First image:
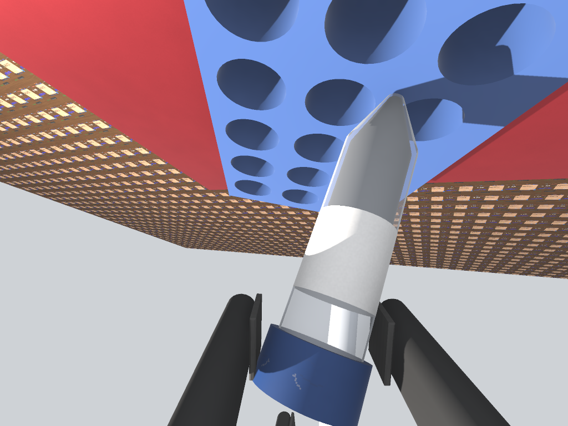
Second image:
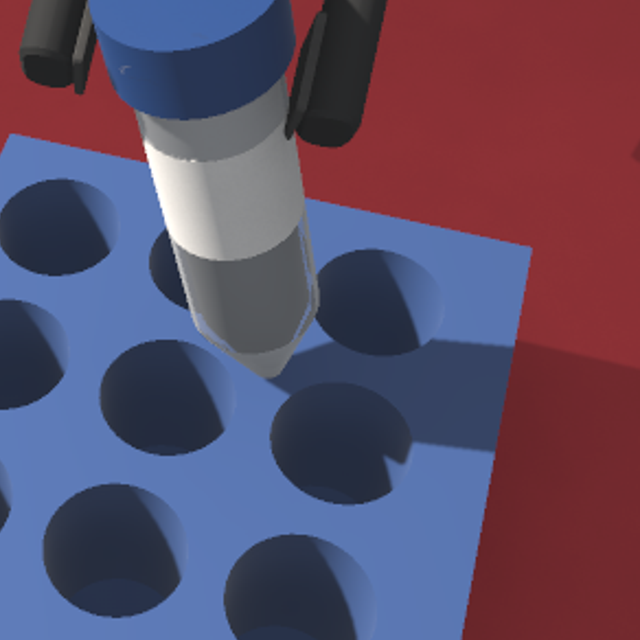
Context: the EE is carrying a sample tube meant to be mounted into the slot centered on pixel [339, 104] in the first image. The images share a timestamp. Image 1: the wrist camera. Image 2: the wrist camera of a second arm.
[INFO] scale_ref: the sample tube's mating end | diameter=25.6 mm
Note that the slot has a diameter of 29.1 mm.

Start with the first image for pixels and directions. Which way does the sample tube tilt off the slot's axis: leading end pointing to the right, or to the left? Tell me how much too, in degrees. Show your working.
Leading end at (395, 99)
50 mm back along its center line: (358, 217)
If it were straight, that would be at (388, 224)
The difference has a component of 30.5 px to the left
At about 3.16 px/mm, that's 30.5 / 3.16 = 9.7 mm
Its rear end leans asin(9.7 / 50) = 11° that way, so its leading end points to the right
=> right, 11°
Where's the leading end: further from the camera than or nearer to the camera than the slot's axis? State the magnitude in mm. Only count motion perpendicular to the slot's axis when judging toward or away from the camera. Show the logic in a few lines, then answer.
The first image: leading end at (395, 99), slot at (339, 104)
The second image: leading end at (268, 365), slot at (167, 395)
Let g be the gap along the axis, d the offset away from the first image's camera, and s the offset to the right in the first image
s ≈ 21.5 mm
In the first image it looks -3.3 mm out along the axis: 0.78 g + 0.63 d - 0.06 s = -3.3
In the second image it looks 7.3 mm out along the axis: 0.52 g - 0.85 d + 0.03 s = 7.3
Solving: g = 2.5 mm, d = -6.3 mm
=> nearer, 6.3 mm
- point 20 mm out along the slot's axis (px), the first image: (334, 146)
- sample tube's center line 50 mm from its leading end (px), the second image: (235, 214)
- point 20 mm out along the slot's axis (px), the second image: (168, 344)
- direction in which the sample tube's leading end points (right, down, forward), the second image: [0.26, 0.60, 0.76]
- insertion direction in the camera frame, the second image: [0.07, 0.58, 0.81]
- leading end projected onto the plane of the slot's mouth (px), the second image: (267, 372)
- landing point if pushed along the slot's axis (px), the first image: (395, 94)
